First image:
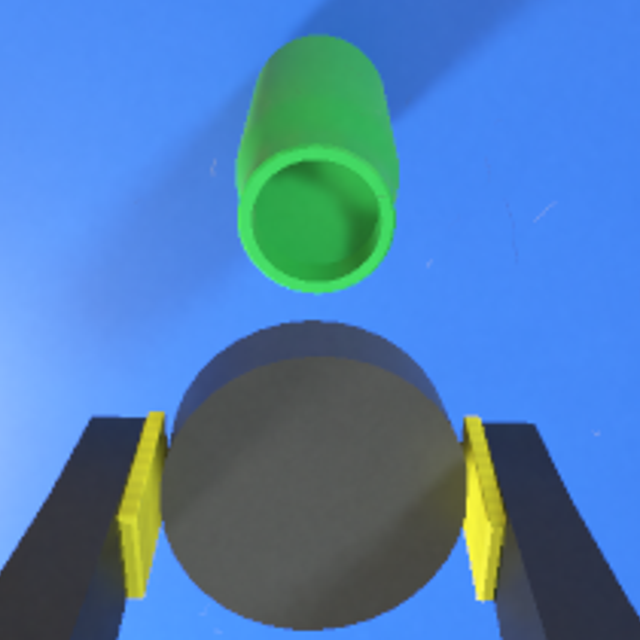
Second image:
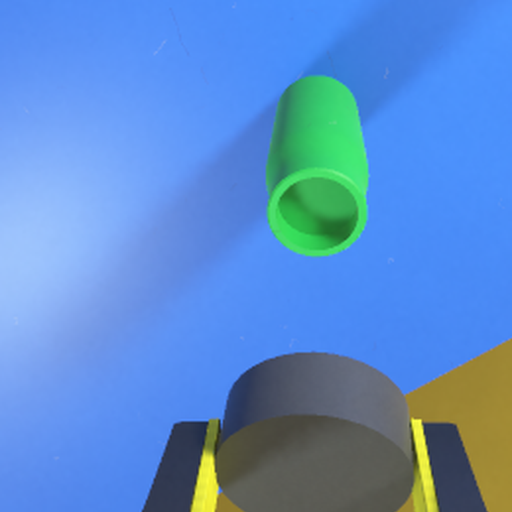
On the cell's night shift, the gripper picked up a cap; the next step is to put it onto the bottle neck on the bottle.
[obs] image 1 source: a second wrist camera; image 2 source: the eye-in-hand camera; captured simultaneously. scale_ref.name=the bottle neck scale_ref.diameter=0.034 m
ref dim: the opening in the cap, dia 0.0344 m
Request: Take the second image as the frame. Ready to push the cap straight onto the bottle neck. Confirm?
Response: Not yet. Swing the cap's tail end 3° right and 9° toward the camera, pivoting on its leading end. Then slide it straight on.
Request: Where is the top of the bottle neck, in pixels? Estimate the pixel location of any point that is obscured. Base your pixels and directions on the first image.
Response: (316, 222)
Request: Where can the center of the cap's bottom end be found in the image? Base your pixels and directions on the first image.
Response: (311, 452)
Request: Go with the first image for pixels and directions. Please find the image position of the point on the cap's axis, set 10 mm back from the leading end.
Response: (315, 486)
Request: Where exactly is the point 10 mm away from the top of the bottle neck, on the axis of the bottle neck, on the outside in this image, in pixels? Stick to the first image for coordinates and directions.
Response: (316, 240)
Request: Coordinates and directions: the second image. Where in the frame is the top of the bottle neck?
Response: (317, 214)
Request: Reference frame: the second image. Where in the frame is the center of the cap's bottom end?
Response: (317, 413)
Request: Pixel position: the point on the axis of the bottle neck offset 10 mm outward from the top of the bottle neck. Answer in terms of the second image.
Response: (317, 229)
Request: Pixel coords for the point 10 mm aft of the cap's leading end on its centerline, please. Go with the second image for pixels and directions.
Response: (314, 459)
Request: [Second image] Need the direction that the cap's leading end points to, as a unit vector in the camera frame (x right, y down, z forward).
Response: [0.06, -0.51, 0.86]
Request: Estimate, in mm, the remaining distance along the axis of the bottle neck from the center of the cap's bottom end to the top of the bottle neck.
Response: 85.5 mm
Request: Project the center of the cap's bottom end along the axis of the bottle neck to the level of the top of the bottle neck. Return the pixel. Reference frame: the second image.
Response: (317, 214)
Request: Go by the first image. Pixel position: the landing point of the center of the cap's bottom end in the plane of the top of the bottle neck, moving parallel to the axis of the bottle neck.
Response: (317, 222)
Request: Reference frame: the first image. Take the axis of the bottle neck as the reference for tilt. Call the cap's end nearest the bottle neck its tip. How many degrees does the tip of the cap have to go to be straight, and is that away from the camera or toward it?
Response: 9°, toward the camera
